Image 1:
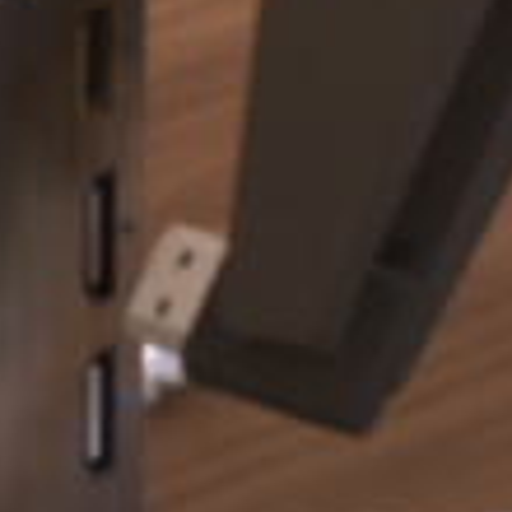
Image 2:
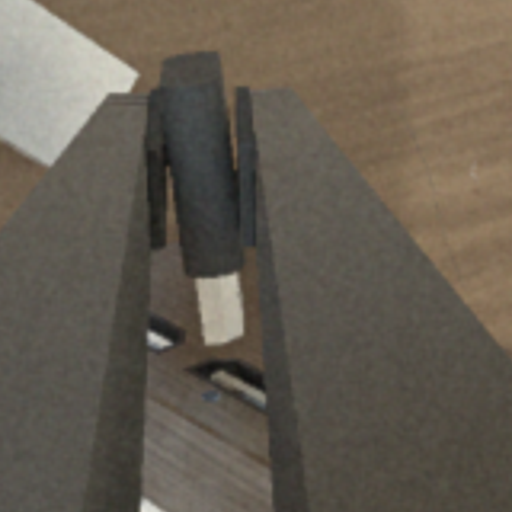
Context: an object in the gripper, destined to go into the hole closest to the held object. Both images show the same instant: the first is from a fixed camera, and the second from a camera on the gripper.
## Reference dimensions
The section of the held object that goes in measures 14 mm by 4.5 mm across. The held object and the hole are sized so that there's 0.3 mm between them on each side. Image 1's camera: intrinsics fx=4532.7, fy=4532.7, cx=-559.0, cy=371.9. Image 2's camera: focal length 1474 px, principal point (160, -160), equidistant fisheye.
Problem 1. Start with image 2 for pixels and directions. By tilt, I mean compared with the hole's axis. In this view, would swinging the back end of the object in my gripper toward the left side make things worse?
Yes
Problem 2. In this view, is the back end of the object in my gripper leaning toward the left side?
Yes
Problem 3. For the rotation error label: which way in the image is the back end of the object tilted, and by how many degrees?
Left, 3°
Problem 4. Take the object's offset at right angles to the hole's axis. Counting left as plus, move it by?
-2.0 mm
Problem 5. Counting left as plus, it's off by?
2.0 mm
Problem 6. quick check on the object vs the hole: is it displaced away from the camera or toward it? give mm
away from the camera, 2.9 mm
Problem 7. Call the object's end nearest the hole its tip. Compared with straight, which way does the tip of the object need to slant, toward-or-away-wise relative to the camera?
Away from the camera
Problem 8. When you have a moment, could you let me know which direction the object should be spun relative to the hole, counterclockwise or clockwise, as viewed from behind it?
Counterclockwise
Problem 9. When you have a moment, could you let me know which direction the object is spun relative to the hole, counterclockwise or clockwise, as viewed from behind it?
Clockwise
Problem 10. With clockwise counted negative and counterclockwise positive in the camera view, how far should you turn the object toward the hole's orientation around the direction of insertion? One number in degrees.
+37°
